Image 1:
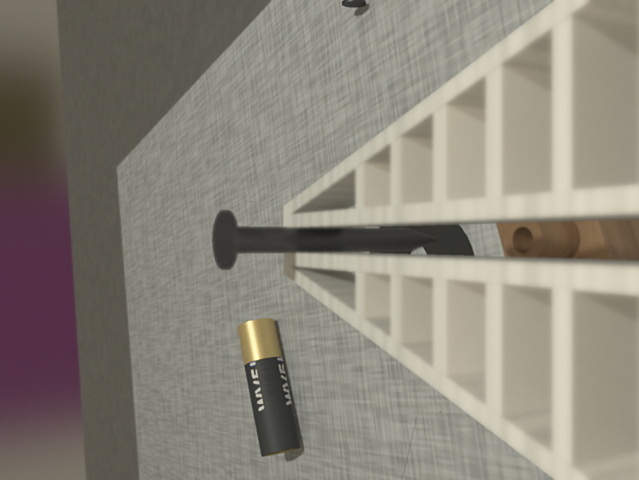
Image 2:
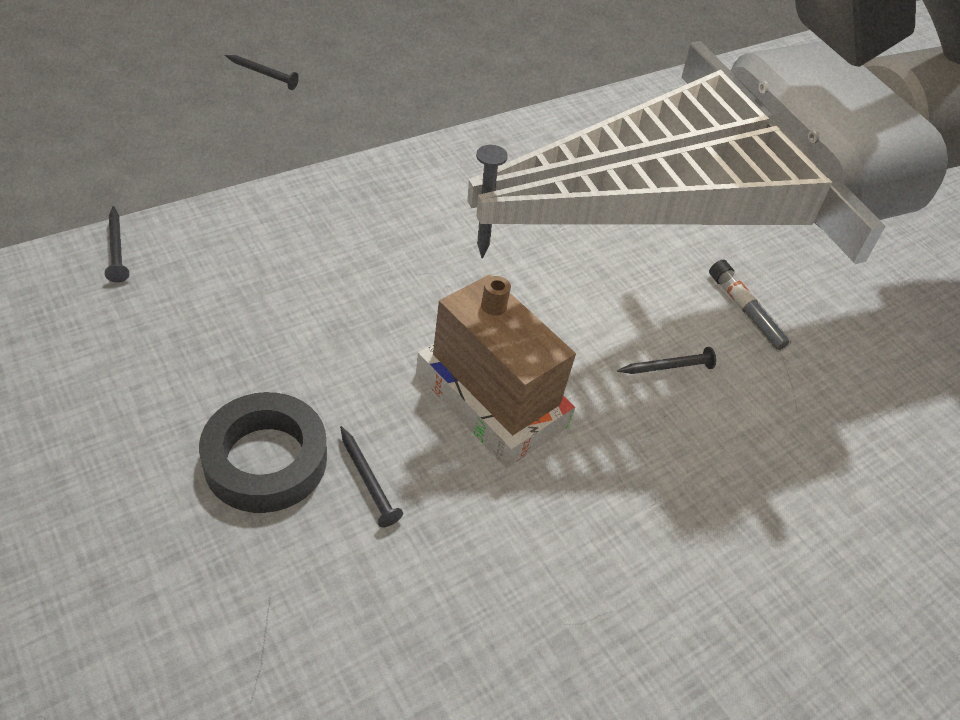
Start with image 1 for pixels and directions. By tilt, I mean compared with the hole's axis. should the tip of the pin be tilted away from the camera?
yes

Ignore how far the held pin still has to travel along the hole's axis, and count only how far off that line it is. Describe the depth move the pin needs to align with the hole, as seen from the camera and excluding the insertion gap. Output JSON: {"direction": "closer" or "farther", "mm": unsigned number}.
{"direction": "closer", "mm": 8.7}

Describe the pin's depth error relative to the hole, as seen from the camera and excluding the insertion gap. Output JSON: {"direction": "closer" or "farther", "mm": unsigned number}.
{"direction": "farther", "mm": 8.7}

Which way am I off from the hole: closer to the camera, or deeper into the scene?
Deeper into the scene.

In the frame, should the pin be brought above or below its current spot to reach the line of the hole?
Below

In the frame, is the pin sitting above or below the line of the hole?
Above
